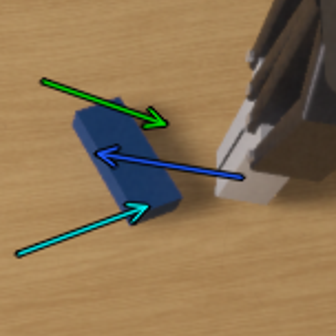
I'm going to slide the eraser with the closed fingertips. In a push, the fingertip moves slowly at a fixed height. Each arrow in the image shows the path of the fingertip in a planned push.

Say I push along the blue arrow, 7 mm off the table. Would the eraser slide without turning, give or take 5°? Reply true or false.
false
